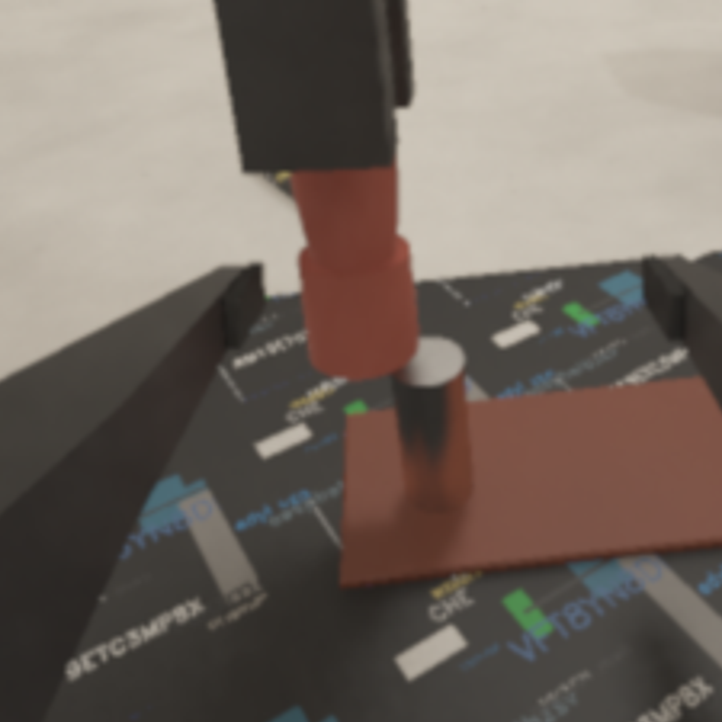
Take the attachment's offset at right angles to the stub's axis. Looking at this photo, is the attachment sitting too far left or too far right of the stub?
It's sitting too far left.
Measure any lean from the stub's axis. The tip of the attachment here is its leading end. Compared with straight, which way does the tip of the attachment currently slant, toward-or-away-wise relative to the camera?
Toward the camera
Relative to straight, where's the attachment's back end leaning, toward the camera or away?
It's leaning away from the camera.
